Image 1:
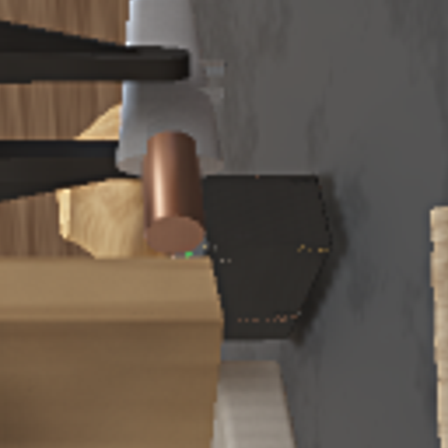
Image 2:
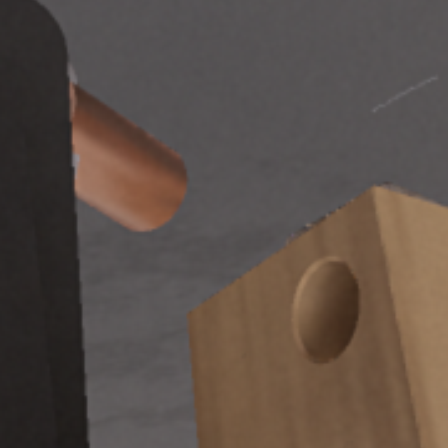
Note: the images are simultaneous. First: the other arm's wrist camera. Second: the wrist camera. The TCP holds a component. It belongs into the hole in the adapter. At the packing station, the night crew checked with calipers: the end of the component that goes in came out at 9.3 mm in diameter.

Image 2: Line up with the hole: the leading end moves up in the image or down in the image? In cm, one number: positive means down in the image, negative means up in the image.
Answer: 0.70
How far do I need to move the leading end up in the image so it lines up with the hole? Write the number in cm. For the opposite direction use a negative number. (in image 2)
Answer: -0.70
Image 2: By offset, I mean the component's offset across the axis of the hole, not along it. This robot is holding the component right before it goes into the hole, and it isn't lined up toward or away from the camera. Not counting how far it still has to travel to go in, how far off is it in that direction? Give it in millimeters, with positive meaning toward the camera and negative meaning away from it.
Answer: -2.7 mm
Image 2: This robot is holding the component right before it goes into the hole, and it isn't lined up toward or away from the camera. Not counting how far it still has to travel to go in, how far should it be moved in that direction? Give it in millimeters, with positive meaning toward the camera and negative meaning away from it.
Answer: +2.7 mm
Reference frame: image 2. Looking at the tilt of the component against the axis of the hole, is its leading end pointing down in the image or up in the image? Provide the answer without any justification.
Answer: Down
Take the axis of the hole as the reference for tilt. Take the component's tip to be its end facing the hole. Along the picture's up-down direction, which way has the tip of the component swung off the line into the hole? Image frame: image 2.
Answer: Downward
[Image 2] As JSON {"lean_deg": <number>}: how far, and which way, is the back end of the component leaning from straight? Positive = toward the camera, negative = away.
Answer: {"lean_deg": 16}
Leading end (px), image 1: (174, 235)
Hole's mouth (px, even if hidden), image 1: (134, 320)
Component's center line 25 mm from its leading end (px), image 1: (168, 119)
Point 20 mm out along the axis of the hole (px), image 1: (126, 249)
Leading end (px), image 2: (152, 190)
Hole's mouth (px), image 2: (324, 309)
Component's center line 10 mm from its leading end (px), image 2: (89, 150)
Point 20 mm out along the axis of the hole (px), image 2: (162, 265)
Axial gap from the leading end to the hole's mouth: 2.16 cm
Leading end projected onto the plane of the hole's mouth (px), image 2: (323, 240)
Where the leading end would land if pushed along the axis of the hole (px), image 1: (187, 311)
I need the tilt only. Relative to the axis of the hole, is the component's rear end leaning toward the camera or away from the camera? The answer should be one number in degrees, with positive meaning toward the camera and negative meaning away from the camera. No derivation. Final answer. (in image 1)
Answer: 20
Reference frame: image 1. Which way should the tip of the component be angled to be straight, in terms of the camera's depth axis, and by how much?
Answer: Toward the camera, 20°
